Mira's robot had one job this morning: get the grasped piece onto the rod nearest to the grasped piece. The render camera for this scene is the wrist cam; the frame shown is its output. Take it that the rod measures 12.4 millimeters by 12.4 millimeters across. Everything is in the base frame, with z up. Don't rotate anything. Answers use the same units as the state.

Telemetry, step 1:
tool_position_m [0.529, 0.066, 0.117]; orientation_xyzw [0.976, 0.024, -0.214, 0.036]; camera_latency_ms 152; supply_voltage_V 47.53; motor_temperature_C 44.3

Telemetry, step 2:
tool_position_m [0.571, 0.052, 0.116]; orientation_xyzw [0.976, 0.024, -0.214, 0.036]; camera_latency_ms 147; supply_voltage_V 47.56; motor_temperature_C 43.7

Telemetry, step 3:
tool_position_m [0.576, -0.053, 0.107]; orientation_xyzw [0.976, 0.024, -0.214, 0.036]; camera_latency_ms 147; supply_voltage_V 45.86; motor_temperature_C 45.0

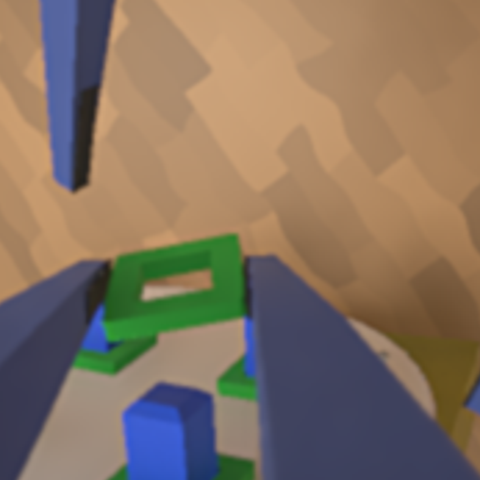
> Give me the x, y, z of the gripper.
[0.576, -0.053, 0.107]
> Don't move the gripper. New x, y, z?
[0.576, -0.053, 0.107]
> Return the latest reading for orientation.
[0.976, 0.024, -0.214, 0.036]
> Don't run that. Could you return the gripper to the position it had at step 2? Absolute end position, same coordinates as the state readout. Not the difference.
[0.571, 0.052, 0.116]
